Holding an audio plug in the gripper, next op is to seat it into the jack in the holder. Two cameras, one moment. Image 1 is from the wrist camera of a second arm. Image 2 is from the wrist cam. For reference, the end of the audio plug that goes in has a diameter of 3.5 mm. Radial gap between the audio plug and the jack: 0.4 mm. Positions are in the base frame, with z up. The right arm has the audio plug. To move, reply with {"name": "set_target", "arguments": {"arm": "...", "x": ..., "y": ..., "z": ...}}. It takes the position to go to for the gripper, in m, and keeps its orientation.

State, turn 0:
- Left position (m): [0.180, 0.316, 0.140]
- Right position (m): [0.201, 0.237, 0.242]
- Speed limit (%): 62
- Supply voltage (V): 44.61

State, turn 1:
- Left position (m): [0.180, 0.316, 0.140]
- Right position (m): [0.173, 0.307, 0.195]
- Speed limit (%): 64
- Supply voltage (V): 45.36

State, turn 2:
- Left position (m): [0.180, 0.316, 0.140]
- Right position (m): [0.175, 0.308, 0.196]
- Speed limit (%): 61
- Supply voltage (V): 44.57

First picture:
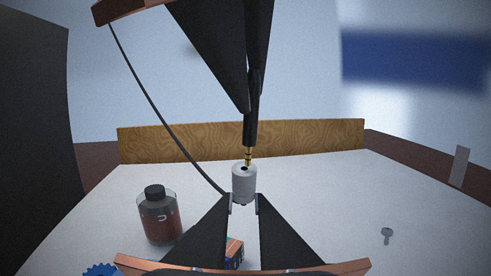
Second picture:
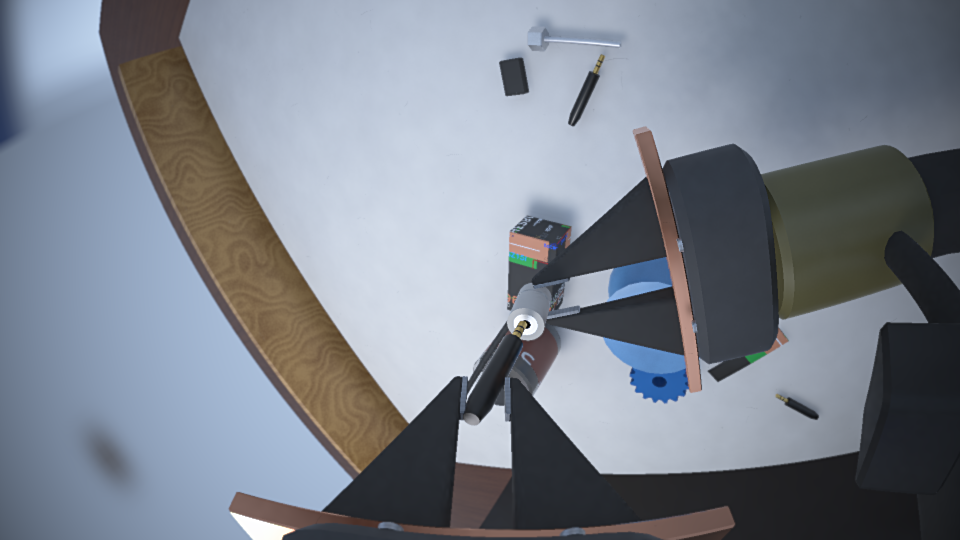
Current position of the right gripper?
[0.175, 0.308, 0.196]
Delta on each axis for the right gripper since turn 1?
[0.002, 0.001, 0.001]
